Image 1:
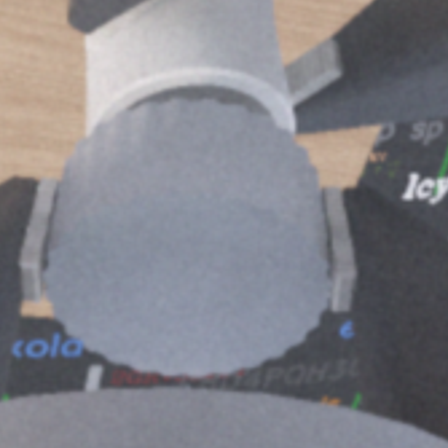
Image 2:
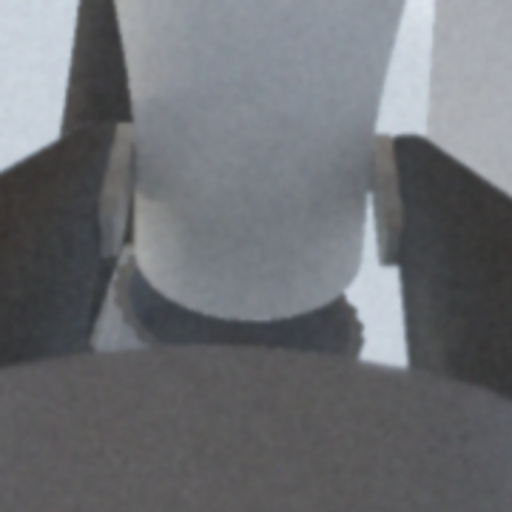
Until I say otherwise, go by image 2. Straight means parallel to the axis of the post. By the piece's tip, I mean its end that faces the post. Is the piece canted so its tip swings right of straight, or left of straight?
Right
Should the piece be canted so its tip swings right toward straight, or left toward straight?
Left
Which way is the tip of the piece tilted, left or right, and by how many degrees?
Right, 11.6 degrees
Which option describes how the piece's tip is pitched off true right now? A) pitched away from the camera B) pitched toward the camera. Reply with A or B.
A
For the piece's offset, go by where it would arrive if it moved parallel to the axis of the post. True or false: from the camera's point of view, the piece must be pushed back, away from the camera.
False
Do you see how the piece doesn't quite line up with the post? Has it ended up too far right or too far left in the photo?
It's ended up too far left.
